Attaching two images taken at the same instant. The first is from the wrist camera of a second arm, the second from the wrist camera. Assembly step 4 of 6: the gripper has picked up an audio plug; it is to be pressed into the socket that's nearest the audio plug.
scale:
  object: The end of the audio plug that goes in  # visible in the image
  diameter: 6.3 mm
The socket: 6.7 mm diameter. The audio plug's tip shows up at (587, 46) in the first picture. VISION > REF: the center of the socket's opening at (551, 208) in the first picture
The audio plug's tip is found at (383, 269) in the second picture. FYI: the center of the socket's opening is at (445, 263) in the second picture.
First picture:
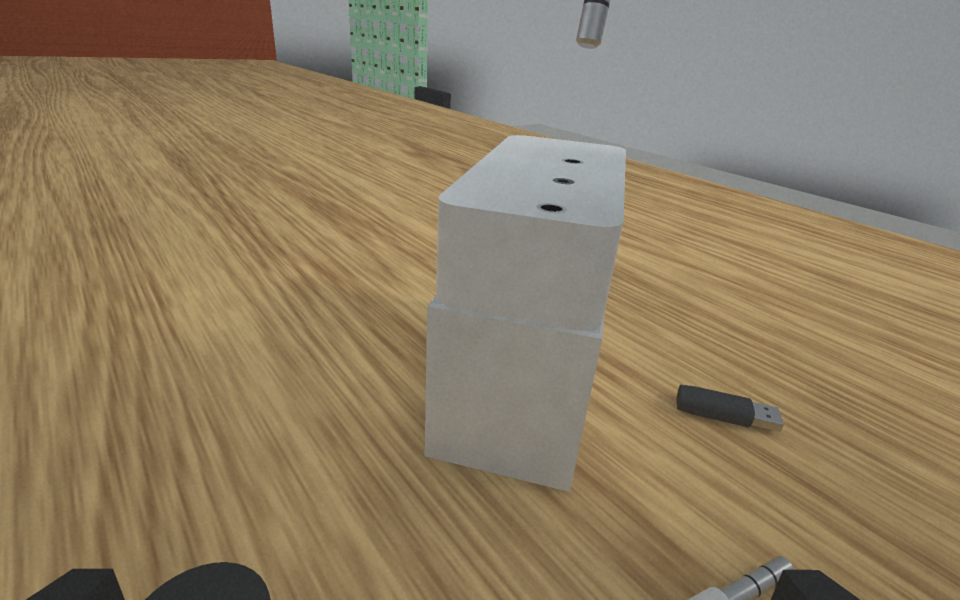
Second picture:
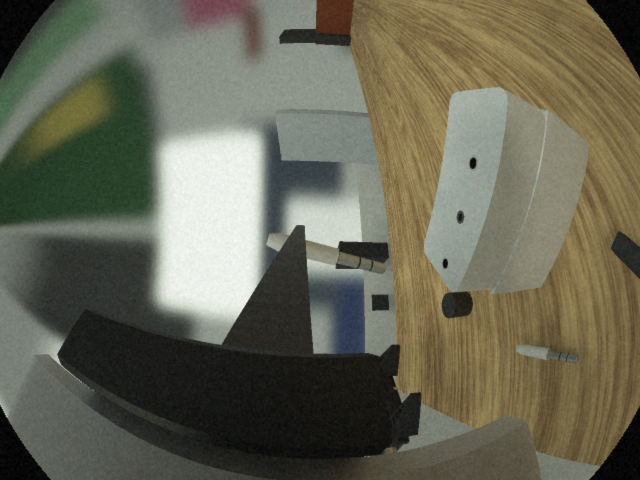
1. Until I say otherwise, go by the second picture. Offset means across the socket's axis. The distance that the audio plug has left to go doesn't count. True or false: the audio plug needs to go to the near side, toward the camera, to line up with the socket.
False
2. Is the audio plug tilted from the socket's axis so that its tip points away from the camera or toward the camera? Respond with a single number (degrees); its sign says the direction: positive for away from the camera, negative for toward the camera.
12
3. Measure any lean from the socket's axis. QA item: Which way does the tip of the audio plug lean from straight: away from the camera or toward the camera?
The tip leans 12° away from the camera.
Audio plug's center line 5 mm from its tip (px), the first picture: (592, 24)
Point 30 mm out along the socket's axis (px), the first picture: (566, 101)
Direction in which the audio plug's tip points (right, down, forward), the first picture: [-0.18, 0.96, 0.22]
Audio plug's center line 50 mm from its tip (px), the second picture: (299, 247)
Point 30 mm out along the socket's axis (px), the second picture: (404, 263)
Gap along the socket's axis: 43.6 mm
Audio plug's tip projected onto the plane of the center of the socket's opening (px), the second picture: (446, 268)
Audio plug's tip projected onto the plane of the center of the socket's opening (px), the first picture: (562, 211)
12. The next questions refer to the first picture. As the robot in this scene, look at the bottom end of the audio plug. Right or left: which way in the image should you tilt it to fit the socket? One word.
right
